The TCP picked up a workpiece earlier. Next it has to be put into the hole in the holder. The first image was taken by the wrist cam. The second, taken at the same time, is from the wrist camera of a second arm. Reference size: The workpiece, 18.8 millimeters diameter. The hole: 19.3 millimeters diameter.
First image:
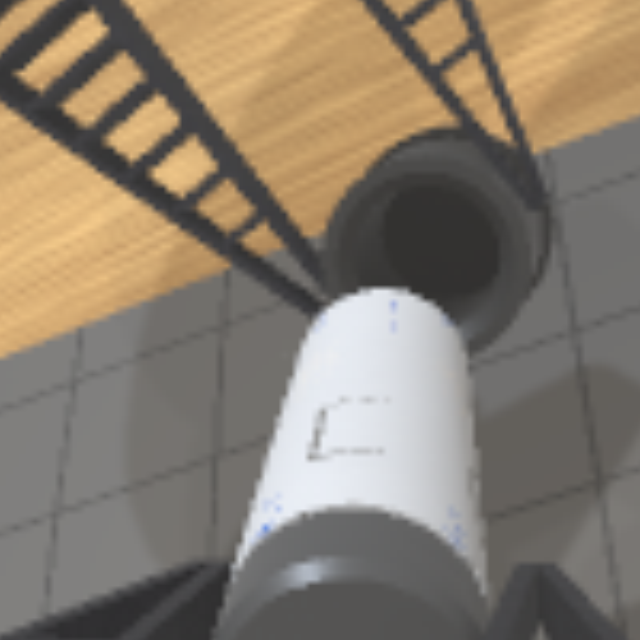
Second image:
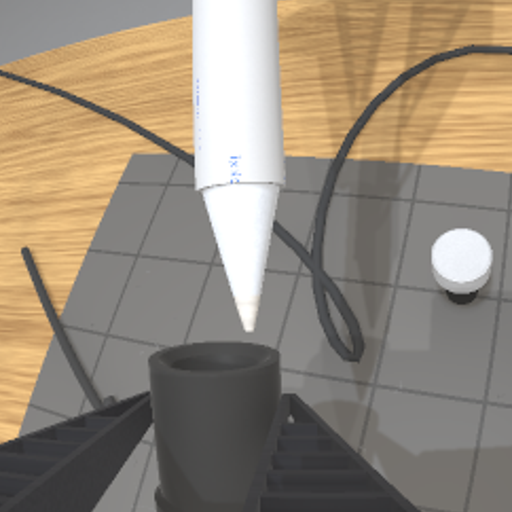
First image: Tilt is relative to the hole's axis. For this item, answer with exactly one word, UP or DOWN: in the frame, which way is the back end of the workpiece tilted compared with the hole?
DOWN
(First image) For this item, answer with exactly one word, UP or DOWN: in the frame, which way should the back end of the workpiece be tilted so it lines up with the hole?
UP
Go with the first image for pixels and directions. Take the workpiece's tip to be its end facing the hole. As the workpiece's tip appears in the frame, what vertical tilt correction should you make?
Tip tilted down
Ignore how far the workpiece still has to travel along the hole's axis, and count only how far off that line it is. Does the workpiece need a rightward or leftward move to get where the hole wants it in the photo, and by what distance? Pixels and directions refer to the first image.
Rightward, 4.2 mm
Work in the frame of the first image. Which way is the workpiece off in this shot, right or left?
It's off to the left.
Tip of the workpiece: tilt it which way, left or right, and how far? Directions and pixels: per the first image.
6° to the right
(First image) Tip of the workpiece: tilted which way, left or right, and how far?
6° to the left
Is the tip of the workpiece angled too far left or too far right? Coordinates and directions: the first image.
Too far left
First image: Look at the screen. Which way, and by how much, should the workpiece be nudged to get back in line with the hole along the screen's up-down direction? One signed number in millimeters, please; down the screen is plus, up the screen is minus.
-6.3 mm
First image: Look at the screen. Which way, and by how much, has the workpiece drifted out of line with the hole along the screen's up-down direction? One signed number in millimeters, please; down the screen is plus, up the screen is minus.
+6.3 mm
